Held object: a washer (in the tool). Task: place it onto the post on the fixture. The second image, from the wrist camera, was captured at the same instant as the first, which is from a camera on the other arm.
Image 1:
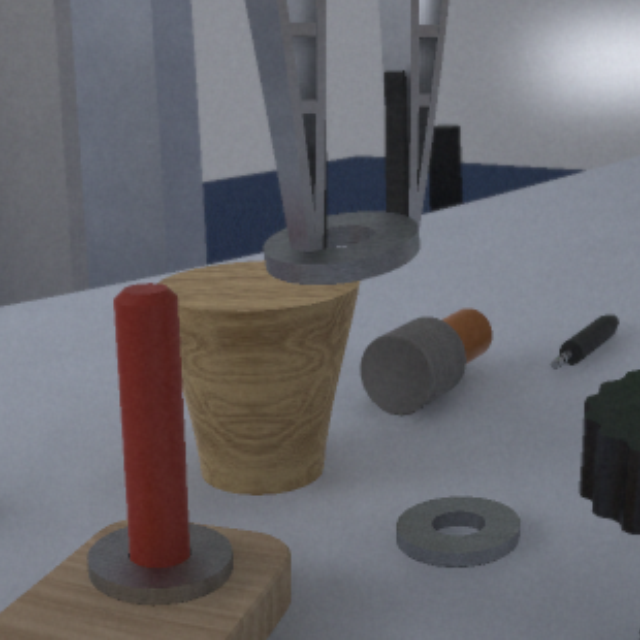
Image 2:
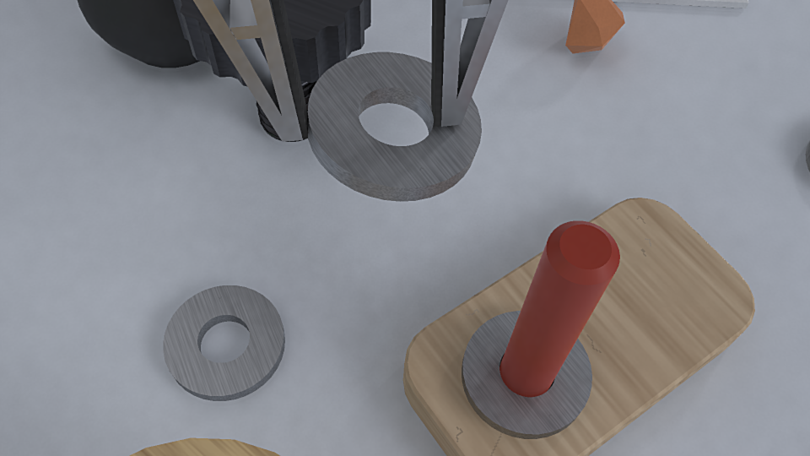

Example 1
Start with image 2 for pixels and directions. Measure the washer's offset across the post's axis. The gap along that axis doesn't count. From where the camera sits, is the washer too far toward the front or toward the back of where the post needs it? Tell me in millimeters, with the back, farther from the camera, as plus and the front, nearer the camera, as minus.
+12.1 mm
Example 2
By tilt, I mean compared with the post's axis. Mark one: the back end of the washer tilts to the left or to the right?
right
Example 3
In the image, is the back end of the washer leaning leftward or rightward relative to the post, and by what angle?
Rightward, 7.5°
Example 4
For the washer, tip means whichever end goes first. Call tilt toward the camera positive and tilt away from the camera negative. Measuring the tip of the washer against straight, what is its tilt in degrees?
+3.6°
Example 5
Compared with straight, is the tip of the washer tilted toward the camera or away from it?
The tip is tilted 3.6° toward the camera.
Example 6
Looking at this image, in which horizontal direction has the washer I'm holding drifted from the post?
To the left.
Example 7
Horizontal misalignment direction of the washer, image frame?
left
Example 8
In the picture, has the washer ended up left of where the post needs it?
Yes
